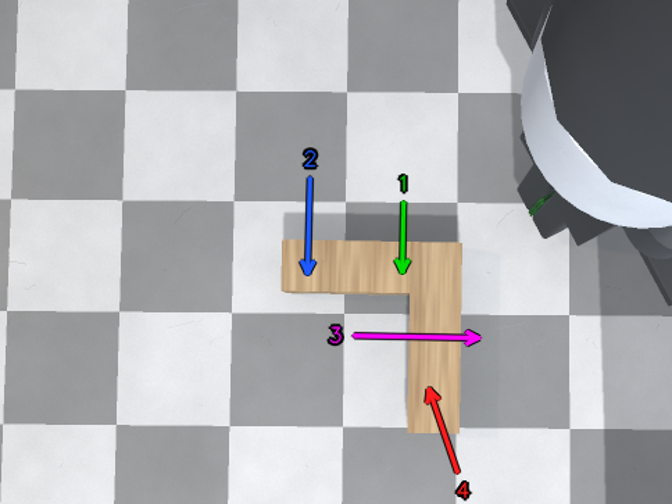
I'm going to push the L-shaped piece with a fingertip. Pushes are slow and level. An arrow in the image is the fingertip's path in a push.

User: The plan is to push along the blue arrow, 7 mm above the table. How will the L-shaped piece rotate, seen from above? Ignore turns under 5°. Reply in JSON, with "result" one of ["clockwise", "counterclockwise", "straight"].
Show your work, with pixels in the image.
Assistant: The push goes from [310, 178] to [307, 273].
In the image, it goes mostly down.
The center of mass is at [399, 309].
The push's line passes left of the center of mass.
Pushing down, left of the center of mass, turns it counterclockwise.
Answer: {"result": "counterclockwise"}
